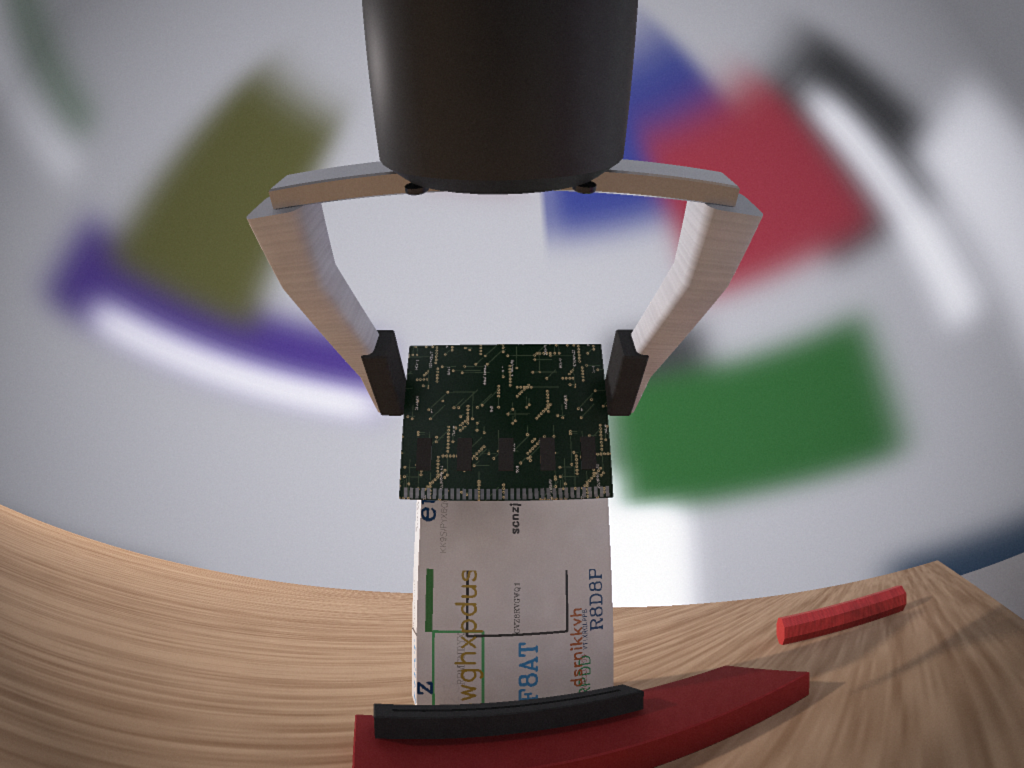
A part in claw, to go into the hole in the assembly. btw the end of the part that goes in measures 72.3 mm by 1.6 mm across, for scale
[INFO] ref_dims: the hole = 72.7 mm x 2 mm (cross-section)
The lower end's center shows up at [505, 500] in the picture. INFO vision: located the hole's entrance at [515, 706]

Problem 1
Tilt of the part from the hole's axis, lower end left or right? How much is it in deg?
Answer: 0.5° right
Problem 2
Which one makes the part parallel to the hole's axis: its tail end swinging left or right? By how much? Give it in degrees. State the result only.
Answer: 0.5° right
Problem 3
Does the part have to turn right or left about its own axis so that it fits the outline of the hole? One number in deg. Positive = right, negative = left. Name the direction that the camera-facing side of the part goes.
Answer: 18.5
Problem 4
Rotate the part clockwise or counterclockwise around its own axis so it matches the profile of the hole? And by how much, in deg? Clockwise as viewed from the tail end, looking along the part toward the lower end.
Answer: 18.5° counterclockwise
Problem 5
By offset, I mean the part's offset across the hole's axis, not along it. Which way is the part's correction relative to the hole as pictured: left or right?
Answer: Right
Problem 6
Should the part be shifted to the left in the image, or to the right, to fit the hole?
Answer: It should be shifted to the right.
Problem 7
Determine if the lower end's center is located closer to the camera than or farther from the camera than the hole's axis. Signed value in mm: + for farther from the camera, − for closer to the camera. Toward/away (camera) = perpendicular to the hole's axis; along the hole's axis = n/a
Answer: 7.9
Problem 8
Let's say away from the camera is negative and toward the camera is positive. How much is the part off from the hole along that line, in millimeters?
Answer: -7.9 mm
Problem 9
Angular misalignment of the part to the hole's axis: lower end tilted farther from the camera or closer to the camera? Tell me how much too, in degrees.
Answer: 4.7° farther
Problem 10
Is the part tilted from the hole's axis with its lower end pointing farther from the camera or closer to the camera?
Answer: farther
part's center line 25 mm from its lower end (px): [505, 428]
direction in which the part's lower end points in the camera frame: [0.01, 0.93, -0.36]
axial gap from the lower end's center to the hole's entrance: 67.1 mm
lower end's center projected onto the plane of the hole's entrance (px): [505, 699]
